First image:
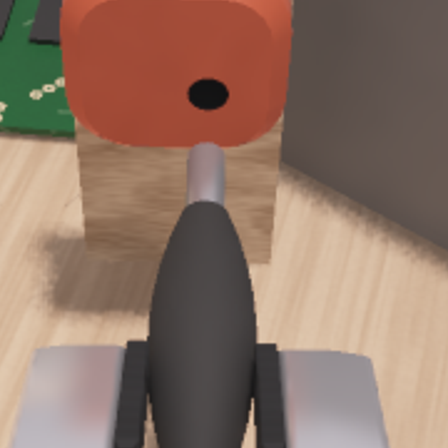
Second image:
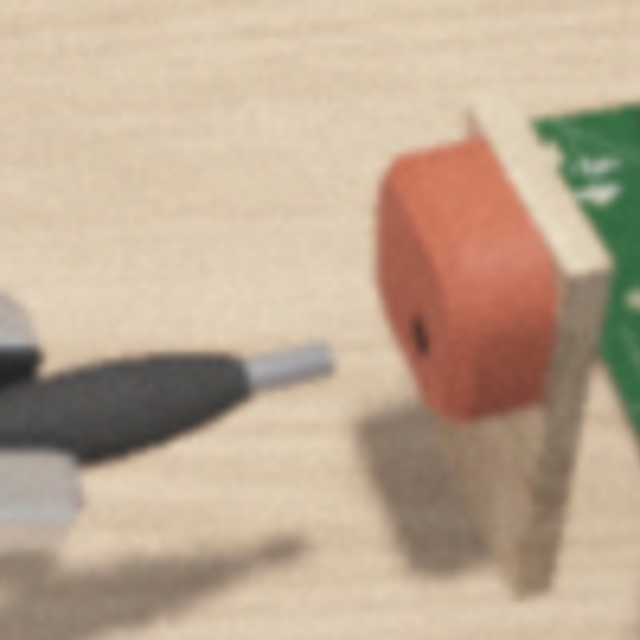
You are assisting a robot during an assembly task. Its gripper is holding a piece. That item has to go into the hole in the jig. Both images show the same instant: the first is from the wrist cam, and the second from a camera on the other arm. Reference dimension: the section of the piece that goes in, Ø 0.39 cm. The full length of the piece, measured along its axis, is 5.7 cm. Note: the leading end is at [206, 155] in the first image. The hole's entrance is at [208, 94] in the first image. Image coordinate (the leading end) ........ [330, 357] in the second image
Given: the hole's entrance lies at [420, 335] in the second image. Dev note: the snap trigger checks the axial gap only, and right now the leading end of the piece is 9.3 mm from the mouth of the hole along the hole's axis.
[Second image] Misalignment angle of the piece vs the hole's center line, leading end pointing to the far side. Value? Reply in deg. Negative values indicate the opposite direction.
0.0

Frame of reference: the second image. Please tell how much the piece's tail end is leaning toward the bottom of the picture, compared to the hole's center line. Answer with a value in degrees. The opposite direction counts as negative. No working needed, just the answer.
0.0

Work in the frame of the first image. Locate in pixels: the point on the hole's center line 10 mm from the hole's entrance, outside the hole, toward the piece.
[206, 159]

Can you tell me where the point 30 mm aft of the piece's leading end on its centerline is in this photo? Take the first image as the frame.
[200, 397]

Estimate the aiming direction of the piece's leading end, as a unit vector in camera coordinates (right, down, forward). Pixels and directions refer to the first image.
[0.01, -0.77, 0.63]

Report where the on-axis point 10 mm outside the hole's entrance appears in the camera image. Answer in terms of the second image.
[323, 358]

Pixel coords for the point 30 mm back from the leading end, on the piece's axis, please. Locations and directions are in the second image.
[29, 430]

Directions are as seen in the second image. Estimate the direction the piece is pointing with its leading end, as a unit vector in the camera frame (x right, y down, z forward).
[0.96, -0.21, 0.21]

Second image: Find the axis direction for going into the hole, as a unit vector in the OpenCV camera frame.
[0.96, -0.21, 0.21]

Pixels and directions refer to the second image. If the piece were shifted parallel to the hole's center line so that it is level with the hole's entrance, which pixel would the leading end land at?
[419, 335]

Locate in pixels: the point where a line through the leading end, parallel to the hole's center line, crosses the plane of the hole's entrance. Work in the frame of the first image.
[208, 95]

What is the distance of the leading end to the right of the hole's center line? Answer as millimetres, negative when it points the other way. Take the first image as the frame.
0.0
